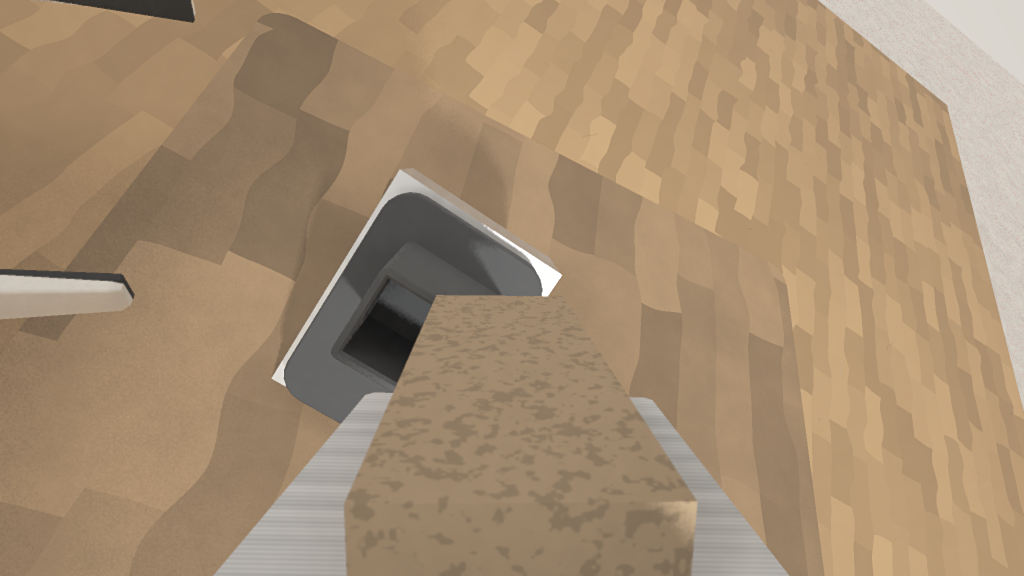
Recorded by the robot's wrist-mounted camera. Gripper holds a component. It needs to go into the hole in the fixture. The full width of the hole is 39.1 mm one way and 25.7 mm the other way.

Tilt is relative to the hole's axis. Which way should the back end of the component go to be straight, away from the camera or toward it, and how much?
Away from the camera, 2 degrees.

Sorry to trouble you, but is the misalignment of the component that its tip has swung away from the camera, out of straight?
Yes

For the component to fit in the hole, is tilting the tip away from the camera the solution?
No

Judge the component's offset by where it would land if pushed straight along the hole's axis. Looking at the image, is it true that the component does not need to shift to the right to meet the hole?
Yes

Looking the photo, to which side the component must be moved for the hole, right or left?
Left

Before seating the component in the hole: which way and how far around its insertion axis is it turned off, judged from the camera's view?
counterclockwise 33°

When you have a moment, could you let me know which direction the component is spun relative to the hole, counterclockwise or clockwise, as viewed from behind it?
Counterclockwise

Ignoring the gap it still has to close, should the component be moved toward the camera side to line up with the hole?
No

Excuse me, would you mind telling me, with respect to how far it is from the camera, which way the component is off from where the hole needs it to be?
Too near the camera
